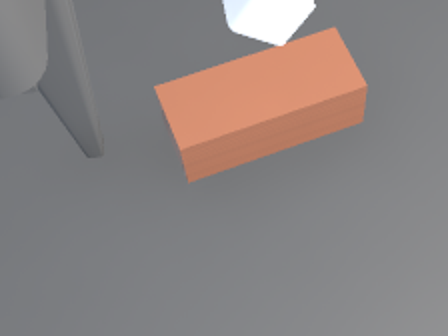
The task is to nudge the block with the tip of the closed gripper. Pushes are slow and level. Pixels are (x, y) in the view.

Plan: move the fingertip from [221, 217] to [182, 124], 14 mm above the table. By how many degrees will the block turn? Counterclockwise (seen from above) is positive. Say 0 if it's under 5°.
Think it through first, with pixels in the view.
In the view, it goes mostly up.
The center of mass is at [261, 104].
The push's line passes left of the center of mass.
Pushing up, left of the center of mass, turns it clockwise.
Answer: -27
